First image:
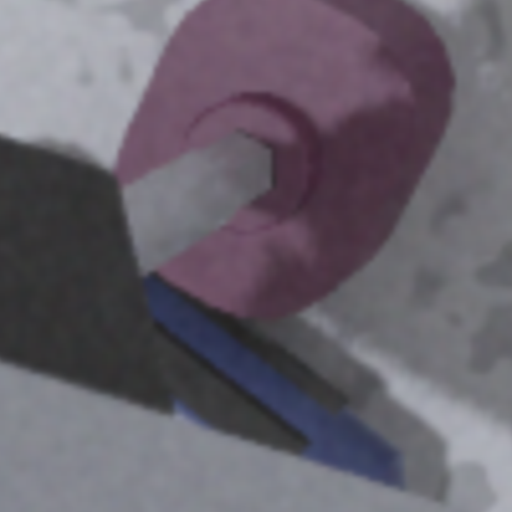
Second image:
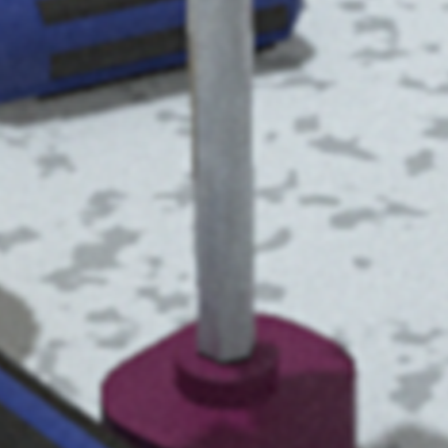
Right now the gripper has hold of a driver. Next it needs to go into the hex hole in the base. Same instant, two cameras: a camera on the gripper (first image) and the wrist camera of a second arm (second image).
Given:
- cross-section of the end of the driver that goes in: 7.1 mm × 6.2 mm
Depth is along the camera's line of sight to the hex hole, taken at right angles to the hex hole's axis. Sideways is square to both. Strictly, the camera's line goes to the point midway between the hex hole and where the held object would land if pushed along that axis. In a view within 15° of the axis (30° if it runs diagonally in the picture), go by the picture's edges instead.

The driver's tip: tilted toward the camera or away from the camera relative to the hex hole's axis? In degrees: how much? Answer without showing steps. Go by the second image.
0°
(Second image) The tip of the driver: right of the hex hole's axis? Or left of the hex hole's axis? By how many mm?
0.0 mm
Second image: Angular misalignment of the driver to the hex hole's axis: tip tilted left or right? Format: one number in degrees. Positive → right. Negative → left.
0
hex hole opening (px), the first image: (241, 167)
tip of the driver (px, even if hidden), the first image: (240, 167)
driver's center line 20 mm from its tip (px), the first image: (161, 214)
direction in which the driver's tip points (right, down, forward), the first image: [0.49, -0.29, 0.82]
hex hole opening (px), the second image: (226, 349)
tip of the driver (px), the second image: (226, 348)
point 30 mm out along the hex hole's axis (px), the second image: (222, 127)
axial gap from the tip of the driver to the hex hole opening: 0.2 mm
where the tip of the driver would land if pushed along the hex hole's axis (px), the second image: (226, 349)
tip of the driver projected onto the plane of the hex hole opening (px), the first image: (240, 167)
